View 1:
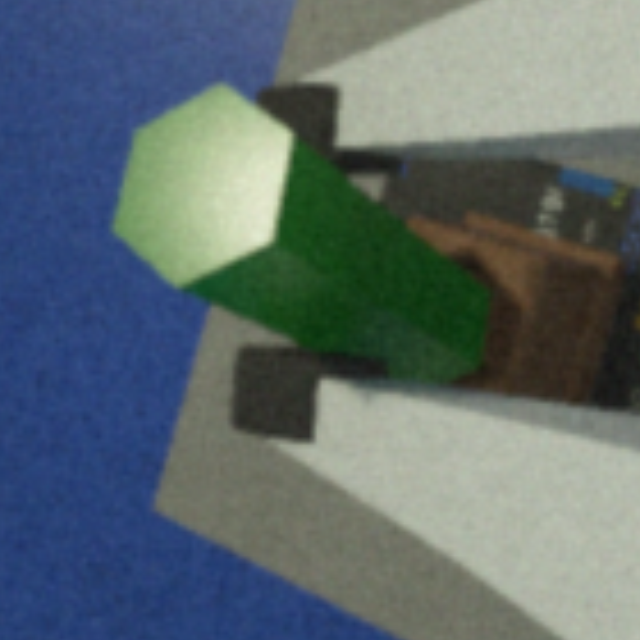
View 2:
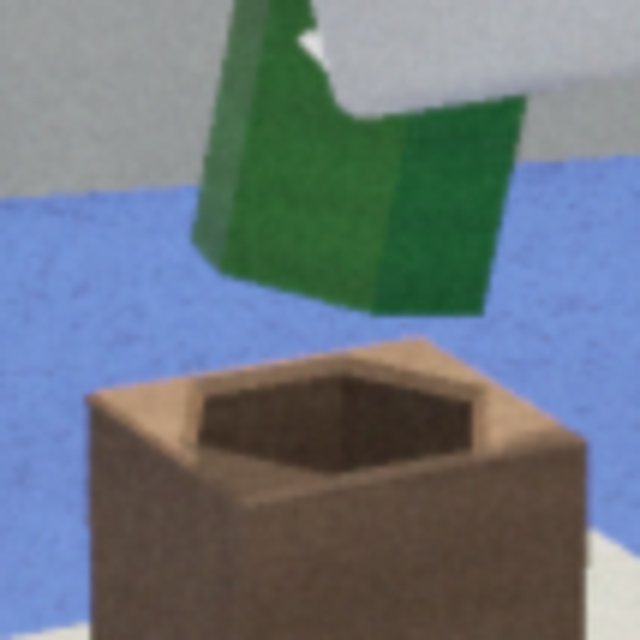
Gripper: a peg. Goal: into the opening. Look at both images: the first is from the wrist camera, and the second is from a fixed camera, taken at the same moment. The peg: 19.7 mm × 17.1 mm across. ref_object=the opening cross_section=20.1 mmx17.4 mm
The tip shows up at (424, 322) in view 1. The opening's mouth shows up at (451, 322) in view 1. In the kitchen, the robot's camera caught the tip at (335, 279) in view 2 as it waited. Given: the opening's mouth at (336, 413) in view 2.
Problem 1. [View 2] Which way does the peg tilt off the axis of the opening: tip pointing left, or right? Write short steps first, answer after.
Tip at (335, 279)
10 mm back along its center line: (365, 124)
If it were straight, that would be at (335, 126)
The difference has a component of 30.2 px right
At about 16.09 px/mm, that's 30.2 / 16.09 = 1.9 mm
Its back end leans asin(1.9 / 10) = 11° that way, so its tip points left
So: left
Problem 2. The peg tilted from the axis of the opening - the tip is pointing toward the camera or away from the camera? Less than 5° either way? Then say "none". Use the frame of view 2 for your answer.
toward
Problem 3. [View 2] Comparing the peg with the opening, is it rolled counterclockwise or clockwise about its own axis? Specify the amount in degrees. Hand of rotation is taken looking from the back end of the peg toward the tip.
counterclockwise, 13°
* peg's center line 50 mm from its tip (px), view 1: (240, 207)
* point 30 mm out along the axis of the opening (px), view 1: (353, 324)
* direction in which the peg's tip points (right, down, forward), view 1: [0.43, 0.32, 0.84]
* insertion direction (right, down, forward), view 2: [-0.05, 0.90, 0.43]
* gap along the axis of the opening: 9.0 mm
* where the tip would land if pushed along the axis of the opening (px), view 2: (336, 413)
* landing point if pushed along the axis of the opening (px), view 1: (450, 322)
